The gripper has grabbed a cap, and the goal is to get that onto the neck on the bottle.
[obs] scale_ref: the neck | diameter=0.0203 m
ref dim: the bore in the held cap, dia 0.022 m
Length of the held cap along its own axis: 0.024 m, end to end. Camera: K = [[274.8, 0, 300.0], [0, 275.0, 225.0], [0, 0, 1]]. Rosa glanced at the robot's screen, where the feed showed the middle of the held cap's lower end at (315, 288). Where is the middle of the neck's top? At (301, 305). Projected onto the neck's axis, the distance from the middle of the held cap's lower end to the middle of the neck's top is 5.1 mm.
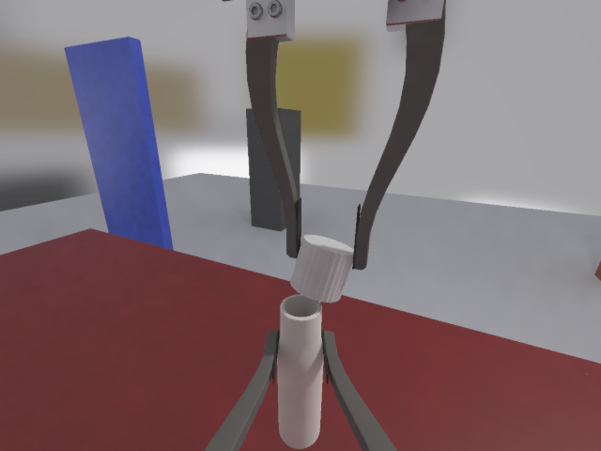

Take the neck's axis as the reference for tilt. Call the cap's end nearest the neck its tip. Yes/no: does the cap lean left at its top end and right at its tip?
no

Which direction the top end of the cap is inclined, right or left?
It is inclined to the right.

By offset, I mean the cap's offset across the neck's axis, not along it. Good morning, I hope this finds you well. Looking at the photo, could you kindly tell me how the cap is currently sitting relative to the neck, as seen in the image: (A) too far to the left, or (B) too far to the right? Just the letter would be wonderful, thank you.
B

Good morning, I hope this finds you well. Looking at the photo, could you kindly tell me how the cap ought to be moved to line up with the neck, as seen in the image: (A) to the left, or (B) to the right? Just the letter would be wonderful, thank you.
A
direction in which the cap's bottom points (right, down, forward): [-0.28, 0.94, 0.20]
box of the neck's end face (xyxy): [281, 294, 321, 319]

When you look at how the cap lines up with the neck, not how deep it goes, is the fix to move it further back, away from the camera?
No

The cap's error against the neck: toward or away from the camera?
Away
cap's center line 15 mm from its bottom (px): (324, 261)
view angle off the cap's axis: 67°
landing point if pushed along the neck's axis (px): (315, 297)
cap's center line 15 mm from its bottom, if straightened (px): (316, 261)
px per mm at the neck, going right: 2.1

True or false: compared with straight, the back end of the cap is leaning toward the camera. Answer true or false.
false

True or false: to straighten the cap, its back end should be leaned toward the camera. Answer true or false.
true
